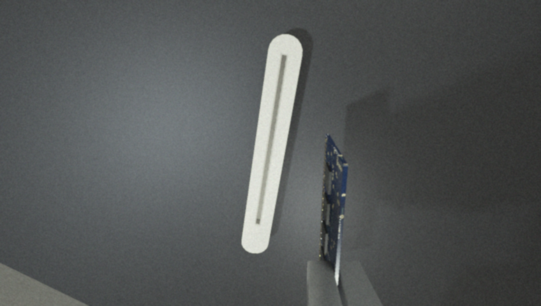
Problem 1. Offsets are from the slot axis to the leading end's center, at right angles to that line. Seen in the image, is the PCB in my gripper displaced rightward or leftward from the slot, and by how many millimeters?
Rightward, 21.8 mm
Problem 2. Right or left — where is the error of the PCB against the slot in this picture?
Right
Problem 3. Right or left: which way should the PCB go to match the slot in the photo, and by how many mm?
Left, 21.8 mm
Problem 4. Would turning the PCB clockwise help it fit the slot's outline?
Yes.
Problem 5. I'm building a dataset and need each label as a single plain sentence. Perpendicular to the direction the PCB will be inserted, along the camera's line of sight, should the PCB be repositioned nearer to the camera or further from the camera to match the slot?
It should be repositioned nearer to the camera.
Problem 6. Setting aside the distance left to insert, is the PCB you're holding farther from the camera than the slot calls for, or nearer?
Farther
